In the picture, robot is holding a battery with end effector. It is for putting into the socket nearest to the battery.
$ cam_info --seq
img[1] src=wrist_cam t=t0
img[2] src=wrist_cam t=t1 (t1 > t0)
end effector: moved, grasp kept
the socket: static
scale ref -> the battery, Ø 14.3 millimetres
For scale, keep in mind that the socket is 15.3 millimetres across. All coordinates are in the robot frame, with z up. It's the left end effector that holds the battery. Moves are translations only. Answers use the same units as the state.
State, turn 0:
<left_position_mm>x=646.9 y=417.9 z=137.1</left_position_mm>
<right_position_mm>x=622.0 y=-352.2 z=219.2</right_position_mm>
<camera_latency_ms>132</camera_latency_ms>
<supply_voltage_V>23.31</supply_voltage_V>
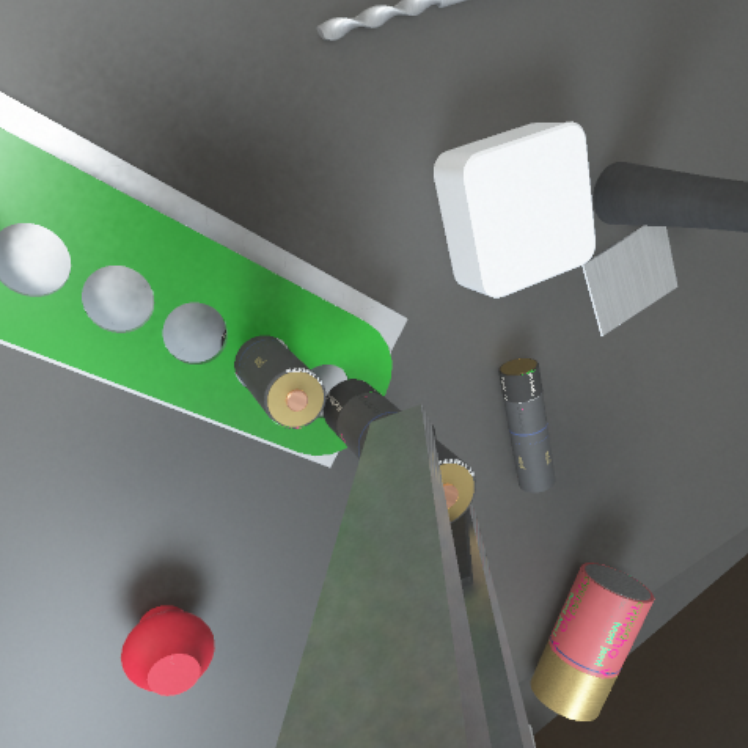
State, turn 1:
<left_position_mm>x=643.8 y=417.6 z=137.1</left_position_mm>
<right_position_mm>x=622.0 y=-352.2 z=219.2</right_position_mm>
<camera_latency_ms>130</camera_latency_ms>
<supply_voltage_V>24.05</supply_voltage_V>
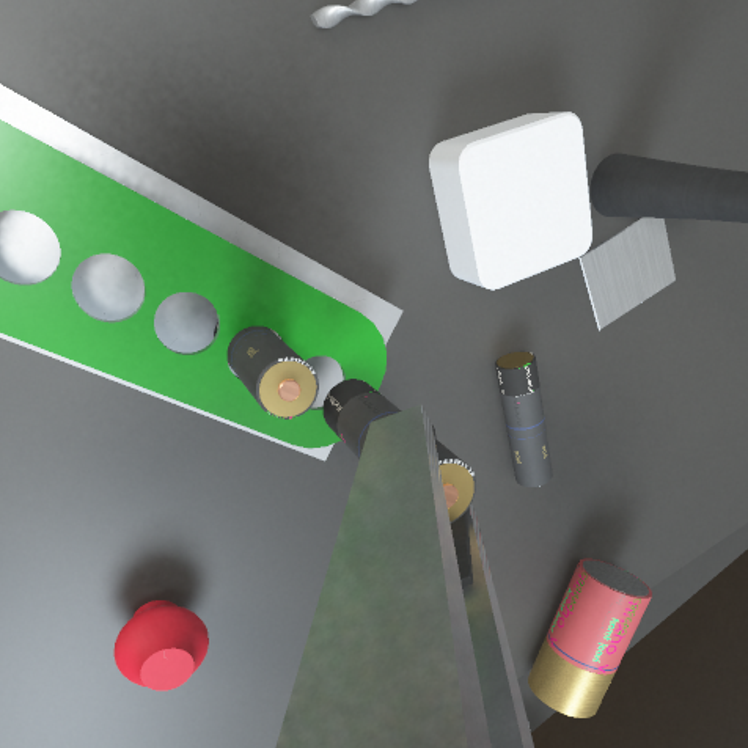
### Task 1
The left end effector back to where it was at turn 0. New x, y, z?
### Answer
x=646.9 y=417.9 z=137.1
